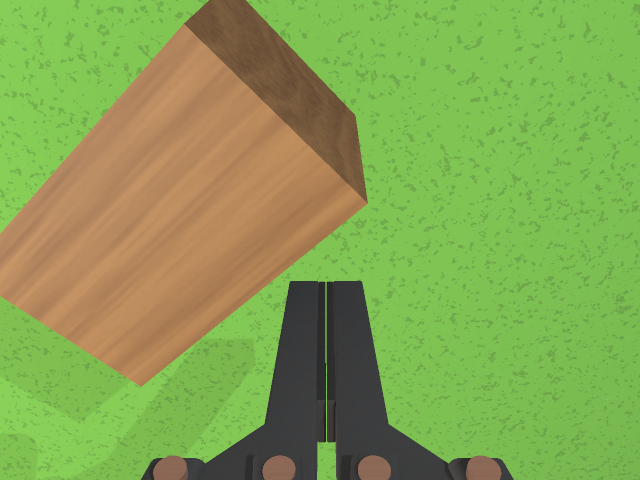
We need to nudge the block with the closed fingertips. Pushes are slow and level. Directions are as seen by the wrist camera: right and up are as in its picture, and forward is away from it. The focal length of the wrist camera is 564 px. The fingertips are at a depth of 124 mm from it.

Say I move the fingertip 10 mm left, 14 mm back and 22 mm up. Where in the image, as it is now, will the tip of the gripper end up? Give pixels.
(275, 193)

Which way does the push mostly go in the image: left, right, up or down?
up

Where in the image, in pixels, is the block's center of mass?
(184, 184)

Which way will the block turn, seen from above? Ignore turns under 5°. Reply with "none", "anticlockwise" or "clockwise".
anticlockwise

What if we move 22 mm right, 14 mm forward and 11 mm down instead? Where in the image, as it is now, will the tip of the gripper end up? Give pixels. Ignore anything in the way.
(414, 340)

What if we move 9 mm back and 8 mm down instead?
(326, 342)
